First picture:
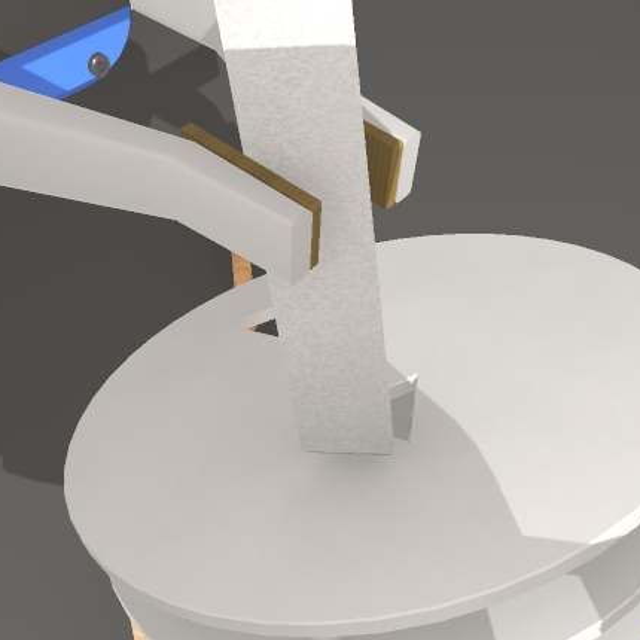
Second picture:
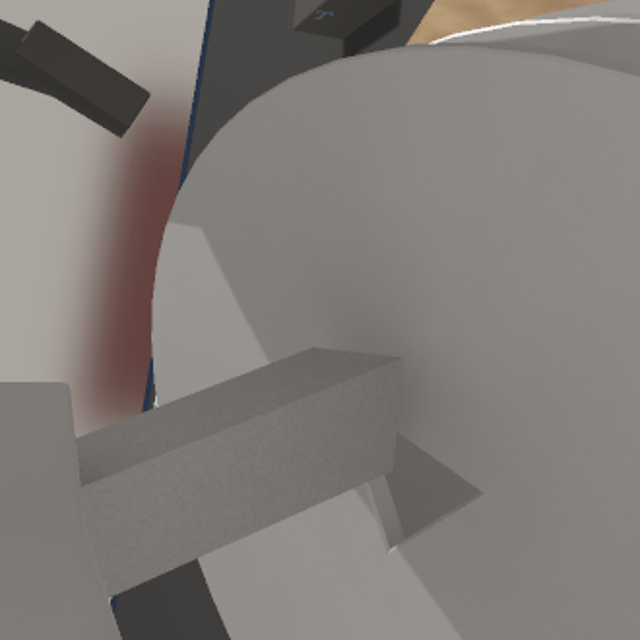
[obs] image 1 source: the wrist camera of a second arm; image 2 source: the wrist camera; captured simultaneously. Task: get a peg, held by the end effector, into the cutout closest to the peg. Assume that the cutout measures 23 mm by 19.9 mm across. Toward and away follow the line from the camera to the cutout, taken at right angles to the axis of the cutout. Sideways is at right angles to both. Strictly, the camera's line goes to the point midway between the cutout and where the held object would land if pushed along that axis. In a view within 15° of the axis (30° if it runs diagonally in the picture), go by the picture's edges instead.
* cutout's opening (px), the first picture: [381, 408]
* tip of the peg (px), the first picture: [353, 440]
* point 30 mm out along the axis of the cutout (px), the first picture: [352, 281]
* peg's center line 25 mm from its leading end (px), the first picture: [338, 329]
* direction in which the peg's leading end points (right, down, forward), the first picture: [0.09, 0.79, 0.61]
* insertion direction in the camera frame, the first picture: [0.19, 0.77, 0.61]
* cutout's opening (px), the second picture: [396, 476]
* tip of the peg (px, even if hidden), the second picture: [374, 388]
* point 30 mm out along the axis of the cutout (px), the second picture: [217, 562]
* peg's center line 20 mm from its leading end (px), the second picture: [246, 440]
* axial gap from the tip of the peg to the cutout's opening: 0.2 cm
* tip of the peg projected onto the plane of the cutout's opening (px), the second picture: [386, 383]
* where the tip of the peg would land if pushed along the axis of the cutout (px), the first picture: [355, 448]

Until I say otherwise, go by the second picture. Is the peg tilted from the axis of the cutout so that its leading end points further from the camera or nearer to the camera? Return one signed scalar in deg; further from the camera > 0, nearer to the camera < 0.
-6

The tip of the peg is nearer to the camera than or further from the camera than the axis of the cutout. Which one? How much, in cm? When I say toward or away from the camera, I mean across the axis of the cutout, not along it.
0.8 cm nearer

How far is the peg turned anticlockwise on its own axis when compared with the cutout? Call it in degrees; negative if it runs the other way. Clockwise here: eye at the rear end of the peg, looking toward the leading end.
+28

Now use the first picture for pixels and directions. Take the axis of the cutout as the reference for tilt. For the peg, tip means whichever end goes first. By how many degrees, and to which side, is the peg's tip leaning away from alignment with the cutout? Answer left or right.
6 degrees, left

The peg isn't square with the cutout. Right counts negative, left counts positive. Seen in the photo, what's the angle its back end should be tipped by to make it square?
6°
